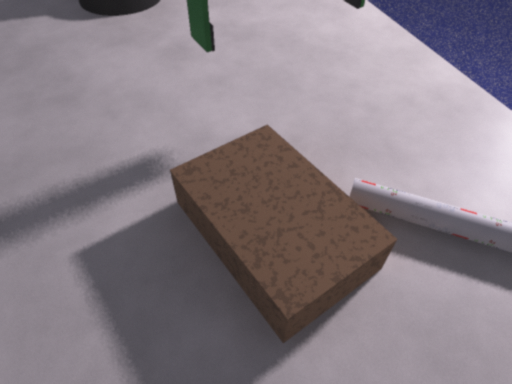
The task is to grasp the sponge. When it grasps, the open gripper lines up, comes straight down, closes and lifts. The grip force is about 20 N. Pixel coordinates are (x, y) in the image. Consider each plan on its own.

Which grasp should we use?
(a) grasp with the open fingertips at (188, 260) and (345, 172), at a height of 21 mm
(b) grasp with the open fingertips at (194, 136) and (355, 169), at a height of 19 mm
(a)

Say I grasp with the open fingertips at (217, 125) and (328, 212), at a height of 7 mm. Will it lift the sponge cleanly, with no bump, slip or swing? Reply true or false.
false

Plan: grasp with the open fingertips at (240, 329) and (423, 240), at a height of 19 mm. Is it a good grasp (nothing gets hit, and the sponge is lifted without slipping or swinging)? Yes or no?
Yes

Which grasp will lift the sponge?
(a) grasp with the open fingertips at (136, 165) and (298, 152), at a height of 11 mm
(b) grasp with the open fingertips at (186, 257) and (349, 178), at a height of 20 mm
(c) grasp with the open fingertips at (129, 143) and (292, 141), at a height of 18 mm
(b)

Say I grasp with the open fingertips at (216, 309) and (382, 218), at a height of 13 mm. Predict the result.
It's held firmly, and lifts cleanly.

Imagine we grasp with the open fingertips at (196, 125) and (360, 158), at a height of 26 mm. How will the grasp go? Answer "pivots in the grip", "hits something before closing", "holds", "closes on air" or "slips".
slips
